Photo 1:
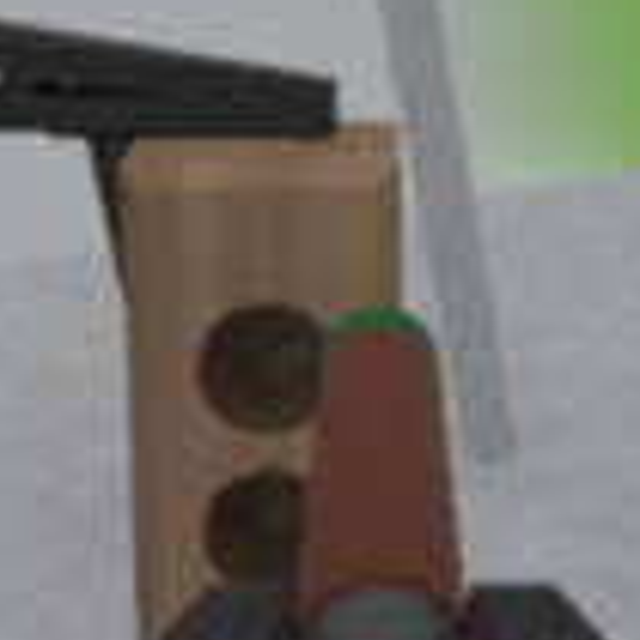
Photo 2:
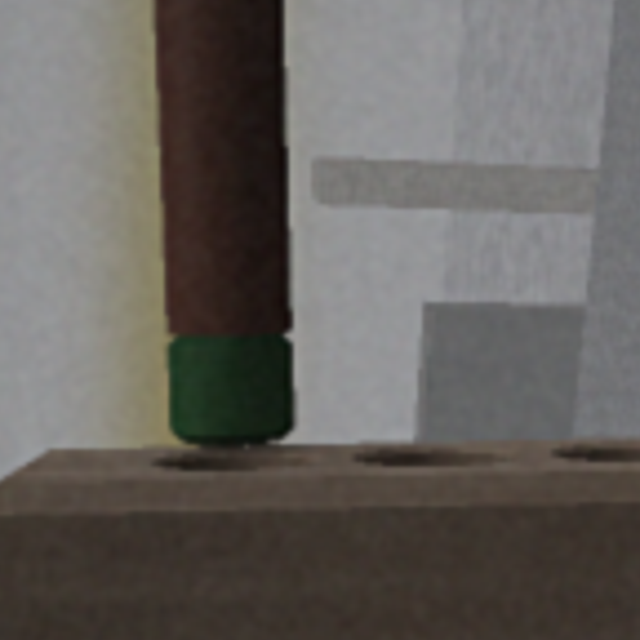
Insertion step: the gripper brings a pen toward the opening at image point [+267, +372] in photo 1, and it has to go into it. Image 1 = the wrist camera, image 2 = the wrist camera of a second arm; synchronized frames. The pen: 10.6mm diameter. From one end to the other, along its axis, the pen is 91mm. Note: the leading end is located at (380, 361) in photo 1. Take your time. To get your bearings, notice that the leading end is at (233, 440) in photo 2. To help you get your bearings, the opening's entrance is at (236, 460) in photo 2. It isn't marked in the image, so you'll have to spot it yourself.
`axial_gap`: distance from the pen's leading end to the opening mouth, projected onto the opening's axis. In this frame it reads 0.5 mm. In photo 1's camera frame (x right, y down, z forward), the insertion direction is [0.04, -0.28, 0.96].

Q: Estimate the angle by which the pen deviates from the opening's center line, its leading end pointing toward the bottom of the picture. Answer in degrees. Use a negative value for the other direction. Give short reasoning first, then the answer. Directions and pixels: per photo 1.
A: Leading end at (380, 361)
50 mm back along its center line: (380, 532)
If it were straight, that would be at (380, 532)
The difference has a component of 0.0 px toward the top of the picture
At about 13.7 px/mm, that's 0.0 / 13.7 = 0.0 mm
Its back end leans asin(0.0 / 50) = 0° that way
So: 0
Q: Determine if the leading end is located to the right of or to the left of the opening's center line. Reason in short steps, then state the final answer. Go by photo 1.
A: Leading end at (380, 361), opening at (267, 372)
Gap along the axis ≈ 0.5 mm
Pushed straight in, it lands at (380, 360)
Its miss has a component of 112.4 px right
Scale that way ≈ 11.14 px/mm
Offset = 112.4 / 11.14 = 10.1 mm
So: right
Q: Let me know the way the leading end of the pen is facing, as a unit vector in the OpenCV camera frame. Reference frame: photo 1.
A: [0.04, -0.28, 0.96]
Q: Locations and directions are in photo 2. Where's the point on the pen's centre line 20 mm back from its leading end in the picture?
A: (225, 201)
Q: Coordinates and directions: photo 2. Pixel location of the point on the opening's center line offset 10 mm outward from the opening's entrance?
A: (232, 333)
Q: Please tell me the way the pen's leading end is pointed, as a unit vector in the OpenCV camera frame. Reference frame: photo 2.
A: [0.02, 0.99, 0.16]
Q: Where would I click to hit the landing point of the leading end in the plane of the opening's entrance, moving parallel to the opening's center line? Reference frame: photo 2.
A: (233, 445)
